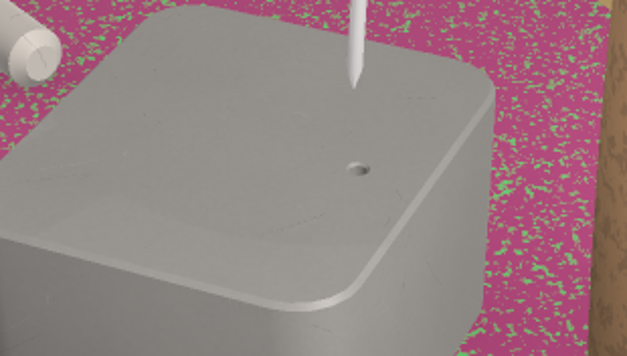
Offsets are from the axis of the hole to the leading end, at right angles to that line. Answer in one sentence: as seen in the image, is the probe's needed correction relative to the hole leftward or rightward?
Its needed correction is rightward.

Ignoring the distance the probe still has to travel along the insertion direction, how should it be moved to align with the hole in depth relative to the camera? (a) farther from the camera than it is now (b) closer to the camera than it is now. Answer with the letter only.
b

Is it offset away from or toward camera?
Away

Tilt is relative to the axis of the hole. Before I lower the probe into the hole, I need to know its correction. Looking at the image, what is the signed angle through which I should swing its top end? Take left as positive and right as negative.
3°

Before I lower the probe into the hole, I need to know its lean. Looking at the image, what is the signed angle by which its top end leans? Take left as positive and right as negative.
-3°

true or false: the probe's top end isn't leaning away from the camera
true

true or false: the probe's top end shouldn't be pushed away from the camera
false
